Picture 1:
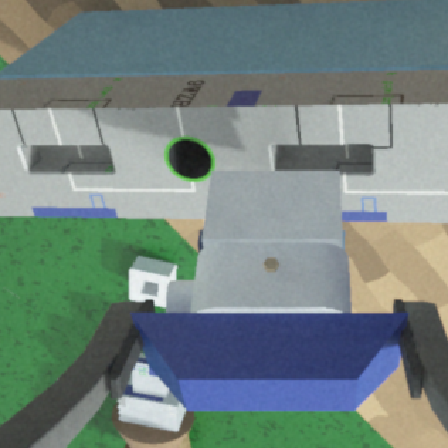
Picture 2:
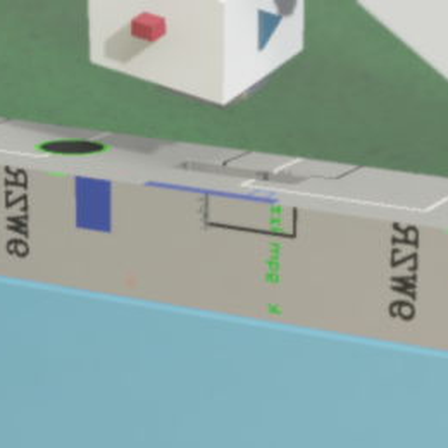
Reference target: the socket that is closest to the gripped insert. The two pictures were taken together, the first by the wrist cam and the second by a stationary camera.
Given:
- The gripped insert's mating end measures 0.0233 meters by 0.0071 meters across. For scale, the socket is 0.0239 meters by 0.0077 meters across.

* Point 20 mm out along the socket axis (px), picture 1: (309, 206)
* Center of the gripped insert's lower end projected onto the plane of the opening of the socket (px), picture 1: (288, 158)
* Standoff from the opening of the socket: 12 mm

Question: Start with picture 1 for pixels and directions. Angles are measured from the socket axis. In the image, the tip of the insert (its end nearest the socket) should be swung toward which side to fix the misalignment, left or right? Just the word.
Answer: right

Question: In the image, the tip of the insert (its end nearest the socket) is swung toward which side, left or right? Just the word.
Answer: left
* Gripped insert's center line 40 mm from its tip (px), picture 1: (271, 344)

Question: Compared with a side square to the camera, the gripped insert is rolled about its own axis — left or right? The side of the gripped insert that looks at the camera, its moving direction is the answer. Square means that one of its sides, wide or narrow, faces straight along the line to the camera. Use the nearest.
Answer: Left
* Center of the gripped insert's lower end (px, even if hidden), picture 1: (278, 184)
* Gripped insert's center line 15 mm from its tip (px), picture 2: (197, 13)
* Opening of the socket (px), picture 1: (321, 159)

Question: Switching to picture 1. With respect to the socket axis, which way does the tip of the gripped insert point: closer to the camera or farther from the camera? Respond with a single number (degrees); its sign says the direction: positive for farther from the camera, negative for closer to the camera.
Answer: -12

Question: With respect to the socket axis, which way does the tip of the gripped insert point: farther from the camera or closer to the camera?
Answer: Closer
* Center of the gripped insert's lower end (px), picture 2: (197, 95)
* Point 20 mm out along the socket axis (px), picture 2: (240, 51)
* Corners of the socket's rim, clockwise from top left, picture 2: (165, 166), (187, 157), (312, 174), (293, 184)

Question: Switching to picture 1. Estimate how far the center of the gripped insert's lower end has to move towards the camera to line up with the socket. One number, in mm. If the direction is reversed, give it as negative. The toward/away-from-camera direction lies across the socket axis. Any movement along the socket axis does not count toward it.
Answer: 2

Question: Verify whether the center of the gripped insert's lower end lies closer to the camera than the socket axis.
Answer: No
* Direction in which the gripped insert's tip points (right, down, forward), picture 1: [0.00, -0.72, 0.69]
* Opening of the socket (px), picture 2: (238, 170)

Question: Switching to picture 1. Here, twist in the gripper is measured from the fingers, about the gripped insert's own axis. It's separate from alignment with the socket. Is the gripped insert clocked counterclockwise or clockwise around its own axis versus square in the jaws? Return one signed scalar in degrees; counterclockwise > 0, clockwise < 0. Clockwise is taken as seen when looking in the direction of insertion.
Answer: 0

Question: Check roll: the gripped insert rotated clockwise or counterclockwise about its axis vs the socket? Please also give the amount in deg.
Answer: Clockwise, 6°
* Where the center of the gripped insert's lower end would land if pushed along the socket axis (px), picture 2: (197, 164)
